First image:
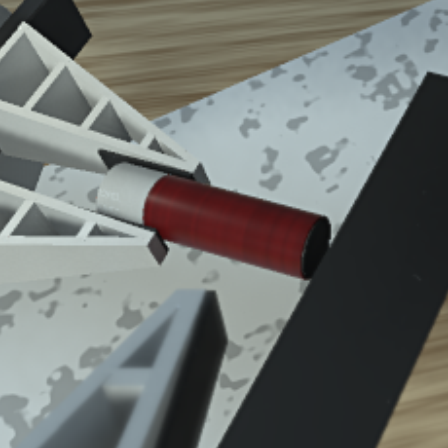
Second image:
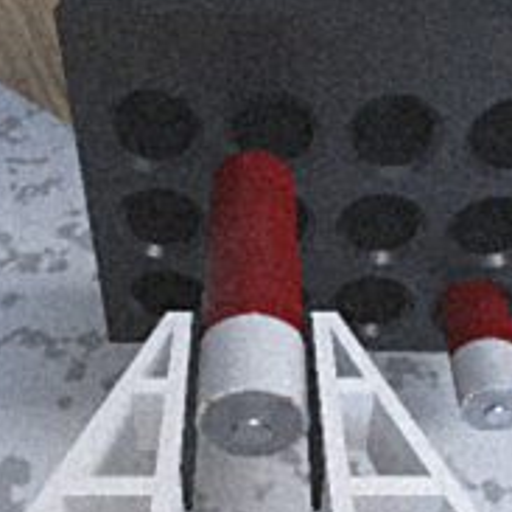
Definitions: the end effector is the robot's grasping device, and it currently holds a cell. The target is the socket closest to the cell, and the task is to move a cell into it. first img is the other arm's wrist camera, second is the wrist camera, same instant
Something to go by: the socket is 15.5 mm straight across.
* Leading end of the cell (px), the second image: (252, 183)
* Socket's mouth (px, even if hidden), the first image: (369, 278)
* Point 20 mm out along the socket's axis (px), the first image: (285, 251)

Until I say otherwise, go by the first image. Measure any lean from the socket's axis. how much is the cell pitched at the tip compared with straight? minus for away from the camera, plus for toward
-2°
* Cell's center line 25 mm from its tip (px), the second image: (252, 284)
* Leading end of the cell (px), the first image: (317, 248)
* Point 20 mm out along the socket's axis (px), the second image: (269, 202)
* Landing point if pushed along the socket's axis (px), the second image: (255, 137)
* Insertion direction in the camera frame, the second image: [0.04, -0.62, 0.78]

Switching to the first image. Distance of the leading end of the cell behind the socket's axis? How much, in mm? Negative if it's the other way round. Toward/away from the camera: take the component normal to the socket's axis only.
1.8
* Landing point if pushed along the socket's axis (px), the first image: (376, 267)

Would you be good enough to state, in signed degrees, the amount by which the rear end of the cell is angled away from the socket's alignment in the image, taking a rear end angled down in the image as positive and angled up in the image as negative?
+2°

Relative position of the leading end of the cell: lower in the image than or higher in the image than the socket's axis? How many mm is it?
2.7 mm higher
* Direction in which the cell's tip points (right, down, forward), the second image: [0.00, -0.61, 0.79]
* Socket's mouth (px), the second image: (272, 135)
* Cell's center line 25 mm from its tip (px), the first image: (214, 220)
